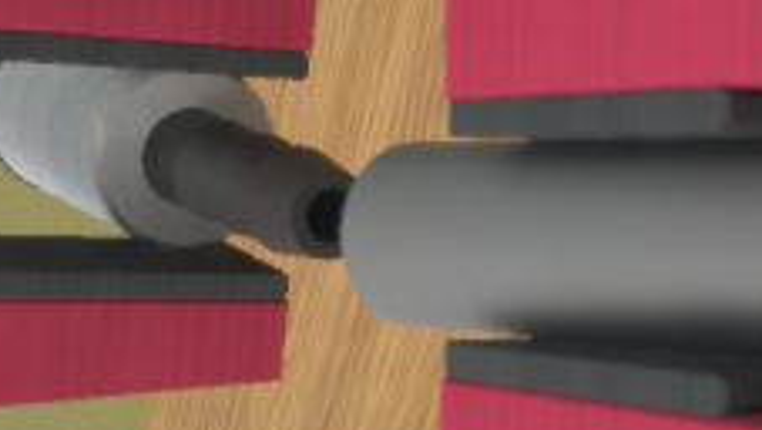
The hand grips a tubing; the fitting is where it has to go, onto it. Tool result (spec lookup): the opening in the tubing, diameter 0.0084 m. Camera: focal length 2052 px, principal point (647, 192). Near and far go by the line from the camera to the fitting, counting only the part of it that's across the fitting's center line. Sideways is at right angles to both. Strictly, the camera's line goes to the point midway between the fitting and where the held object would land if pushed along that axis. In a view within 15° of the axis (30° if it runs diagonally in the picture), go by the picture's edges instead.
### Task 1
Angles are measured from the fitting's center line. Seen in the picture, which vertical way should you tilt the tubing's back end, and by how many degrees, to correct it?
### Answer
Down, 12°
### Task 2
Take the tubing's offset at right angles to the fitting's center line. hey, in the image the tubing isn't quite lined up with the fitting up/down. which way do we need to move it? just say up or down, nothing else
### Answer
down
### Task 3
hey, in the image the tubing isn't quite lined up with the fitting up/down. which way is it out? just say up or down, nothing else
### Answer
up
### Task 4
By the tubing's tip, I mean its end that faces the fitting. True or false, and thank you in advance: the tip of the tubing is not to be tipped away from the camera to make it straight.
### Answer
False
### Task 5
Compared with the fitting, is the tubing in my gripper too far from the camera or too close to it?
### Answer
It's too far from the camera.
